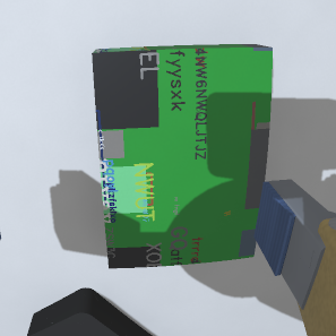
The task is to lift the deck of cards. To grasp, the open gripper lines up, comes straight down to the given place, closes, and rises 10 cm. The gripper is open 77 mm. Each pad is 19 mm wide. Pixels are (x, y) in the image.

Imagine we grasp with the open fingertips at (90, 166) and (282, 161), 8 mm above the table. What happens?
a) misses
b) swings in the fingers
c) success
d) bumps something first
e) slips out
c
